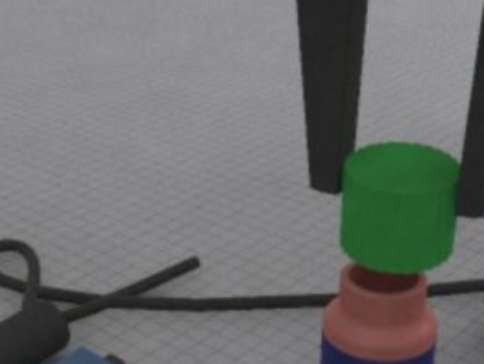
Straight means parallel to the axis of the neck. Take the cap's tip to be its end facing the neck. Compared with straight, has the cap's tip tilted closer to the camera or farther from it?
Farther from the camera.

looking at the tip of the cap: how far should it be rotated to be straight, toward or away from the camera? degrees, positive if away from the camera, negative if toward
-4°

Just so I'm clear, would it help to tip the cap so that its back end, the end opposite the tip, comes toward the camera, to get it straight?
No

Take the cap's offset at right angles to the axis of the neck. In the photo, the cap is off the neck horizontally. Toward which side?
The right side

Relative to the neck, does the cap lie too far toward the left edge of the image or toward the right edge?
It lies too far toward the right edge.

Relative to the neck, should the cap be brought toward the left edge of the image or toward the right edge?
It should be brought toward the left edge.
